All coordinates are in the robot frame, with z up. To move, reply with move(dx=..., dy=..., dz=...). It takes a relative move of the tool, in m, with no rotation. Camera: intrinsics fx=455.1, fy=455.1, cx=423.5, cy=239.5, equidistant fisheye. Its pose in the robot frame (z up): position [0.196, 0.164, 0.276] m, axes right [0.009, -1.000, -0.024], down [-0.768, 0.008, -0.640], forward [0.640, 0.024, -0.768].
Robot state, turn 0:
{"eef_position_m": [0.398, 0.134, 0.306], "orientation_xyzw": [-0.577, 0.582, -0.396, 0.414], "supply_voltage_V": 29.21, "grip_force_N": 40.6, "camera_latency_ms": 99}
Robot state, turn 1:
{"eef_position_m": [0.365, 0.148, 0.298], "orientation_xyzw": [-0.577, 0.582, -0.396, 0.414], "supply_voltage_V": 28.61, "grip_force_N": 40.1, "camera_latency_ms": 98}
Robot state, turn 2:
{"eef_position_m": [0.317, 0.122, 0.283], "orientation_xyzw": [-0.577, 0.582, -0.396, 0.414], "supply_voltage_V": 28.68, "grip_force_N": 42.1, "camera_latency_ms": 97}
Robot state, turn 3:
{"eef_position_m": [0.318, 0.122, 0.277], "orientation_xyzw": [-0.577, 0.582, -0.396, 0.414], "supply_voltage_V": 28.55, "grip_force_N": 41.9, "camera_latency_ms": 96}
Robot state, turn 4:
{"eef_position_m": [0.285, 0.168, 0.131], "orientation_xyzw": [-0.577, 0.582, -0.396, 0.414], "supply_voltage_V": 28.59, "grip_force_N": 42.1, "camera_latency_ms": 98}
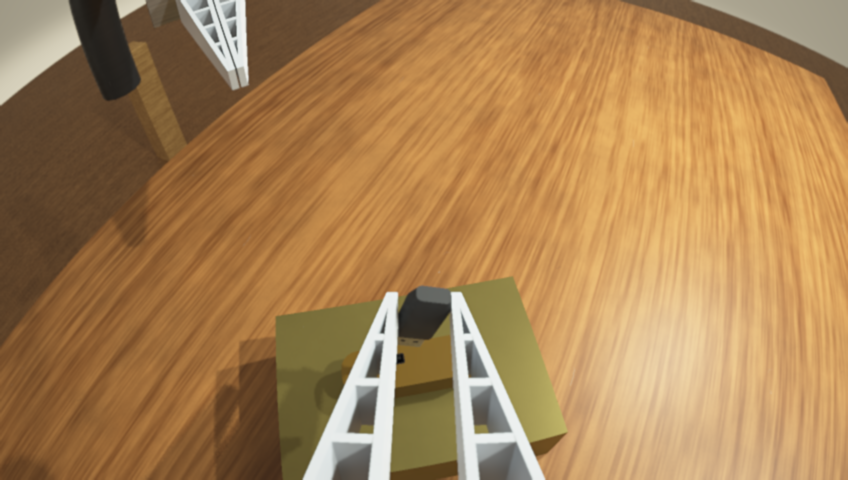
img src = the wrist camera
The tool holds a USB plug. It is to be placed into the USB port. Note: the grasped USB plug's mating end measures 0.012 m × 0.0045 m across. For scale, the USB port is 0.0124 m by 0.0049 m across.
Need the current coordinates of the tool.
[0.285, 0.168, 0.131]
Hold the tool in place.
move(dx=0.000, dy=0.000, dz=0.000)
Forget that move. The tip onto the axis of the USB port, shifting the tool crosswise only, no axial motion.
move(dx=0.010, dy=0.010, dz=0.000)
